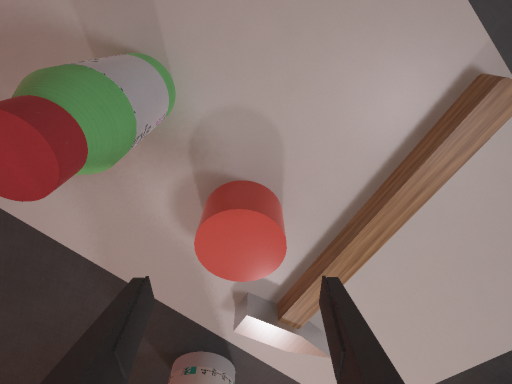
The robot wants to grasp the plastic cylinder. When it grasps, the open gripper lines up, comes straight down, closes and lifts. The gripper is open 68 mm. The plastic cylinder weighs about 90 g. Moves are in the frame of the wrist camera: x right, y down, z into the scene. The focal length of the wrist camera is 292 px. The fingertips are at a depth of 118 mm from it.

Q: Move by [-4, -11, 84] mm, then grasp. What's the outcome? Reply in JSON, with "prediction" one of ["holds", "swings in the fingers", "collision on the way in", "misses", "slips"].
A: {"prediction": "holds"}
